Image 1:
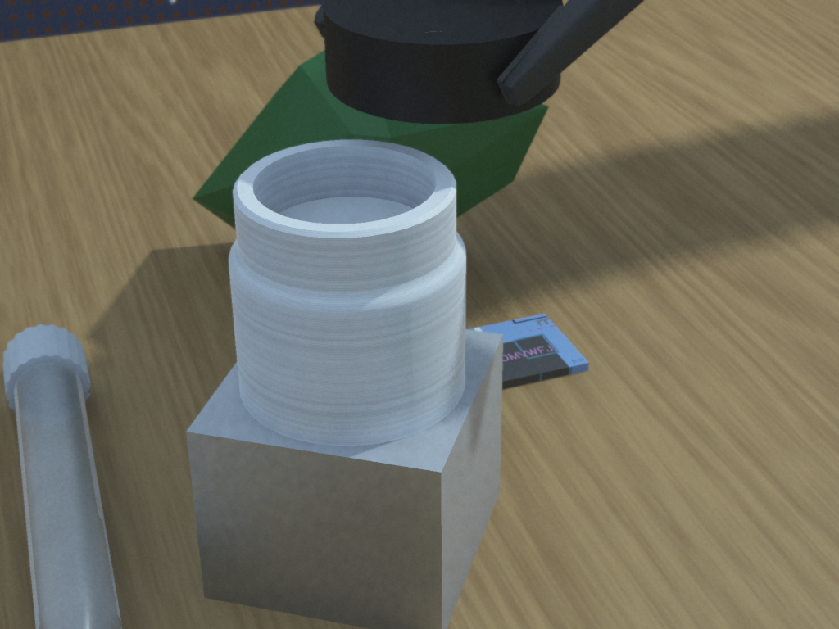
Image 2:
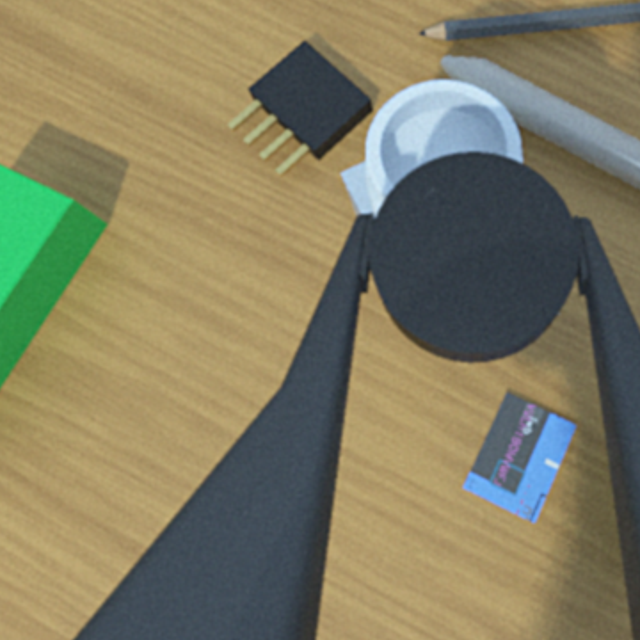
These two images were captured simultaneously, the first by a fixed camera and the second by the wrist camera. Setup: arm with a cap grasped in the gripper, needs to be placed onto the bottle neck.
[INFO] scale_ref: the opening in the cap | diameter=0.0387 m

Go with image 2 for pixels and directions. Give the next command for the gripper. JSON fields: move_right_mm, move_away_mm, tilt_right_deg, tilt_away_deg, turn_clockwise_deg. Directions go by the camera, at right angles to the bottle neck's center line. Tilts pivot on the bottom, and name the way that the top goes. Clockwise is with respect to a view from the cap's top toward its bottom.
{"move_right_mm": -7.0, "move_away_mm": 31.4, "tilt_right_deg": 0, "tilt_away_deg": 0, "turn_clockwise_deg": 0}
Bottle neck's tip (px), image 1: [344, 182]
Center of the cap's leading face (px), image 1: [443, 79]
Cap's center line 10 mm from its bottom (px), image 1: [443, 25]
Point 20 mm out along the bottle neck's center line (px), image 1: [340, 69]
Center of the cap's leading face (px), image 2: [472, 266]
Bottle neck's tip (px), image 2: [443, 148]
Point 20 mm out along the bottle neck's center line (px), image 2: [442, 109]
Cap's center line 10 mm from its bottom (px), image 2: [474, 254]
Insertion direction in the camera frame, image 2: [-0.03, 0.28, 0.96]
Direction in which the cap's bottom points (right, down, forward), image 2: [-0.03, 0.28, 0.96]
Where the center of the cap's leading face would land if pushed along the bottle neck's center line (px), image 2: [472, 275]
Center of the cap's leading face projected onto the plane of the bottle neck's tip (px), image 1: [443, 118]

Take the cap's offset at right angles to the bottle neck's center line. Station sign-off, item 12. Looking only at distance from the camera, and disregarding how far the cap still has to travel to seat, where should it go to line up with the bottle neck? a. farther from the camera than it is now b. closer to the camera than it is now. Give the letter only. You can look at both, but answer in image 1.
b

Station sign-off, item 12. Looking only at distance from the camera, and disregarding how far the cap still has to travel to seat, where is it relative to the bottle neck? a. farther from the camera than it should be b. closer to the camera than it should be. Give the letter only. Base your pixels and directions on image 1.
a
